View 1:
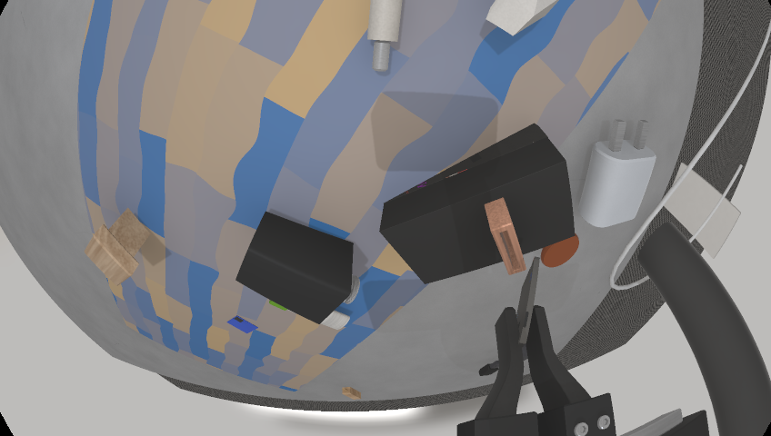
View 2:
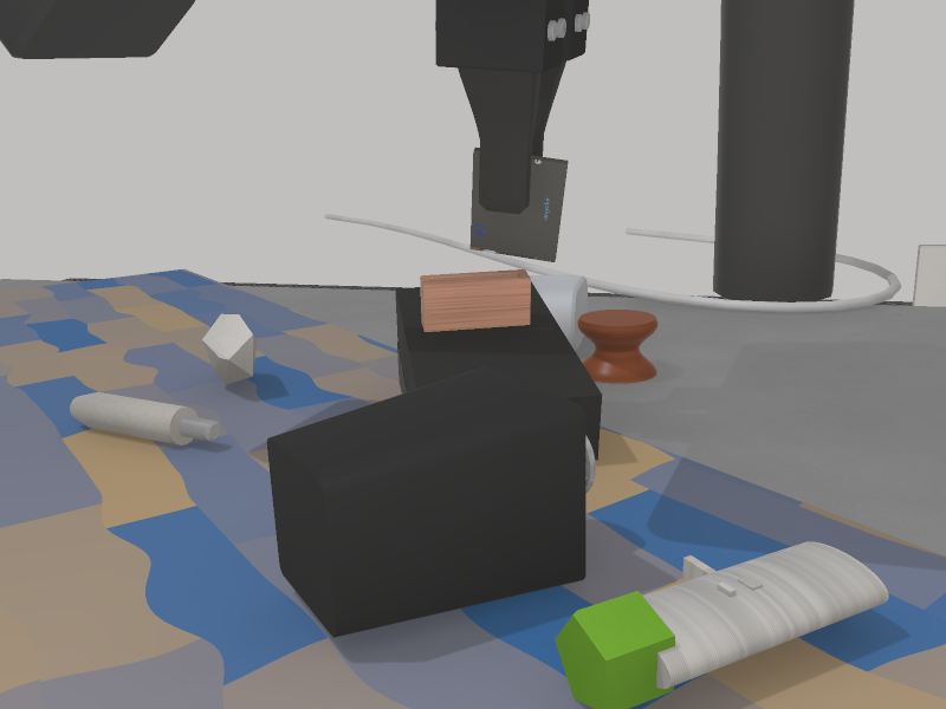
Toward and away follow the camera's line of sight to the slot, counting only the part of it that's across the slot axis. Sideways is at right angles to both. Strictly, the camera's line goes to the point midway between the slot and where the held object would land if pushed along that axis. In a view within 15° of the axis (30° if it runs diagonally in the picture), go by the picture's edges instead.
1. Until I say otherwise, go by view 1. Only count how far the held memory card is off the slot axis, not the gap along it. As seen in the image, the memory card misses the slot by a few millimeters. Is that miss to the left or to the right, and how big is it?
To the right, 5.2 mm
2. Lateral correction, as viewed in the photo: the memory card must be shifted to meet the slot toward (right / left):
Left
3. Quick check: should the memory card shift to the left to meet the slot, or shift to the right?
It should shift to the left.
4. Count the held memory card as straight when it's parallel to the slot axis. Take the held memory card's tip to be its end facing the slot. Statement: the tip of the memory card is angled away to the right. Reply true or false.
true
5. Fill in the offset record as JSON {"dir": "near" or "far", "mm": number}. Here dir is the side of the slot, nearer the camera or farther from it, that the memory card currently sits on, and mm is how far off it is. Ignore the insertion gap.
{"dir": "far", "mm": 11.4}
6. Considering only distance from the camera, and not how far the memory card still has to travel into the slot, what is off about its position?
It is too far from the camera
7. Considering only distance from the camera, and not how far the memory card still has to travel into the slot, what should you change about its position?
Move it closer to the camera
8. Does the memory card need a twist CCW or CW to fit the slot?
It needs a 21° twist CCW.
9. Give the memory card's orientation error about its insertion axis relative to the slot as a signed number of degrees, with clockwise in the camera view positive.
21°
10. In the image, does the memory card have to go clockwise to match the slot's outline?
No.
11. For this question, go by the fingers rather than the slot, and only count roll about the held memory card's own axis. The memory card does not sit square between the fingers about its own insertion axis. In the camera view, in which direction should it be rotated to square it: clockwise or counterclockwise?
Clockwise
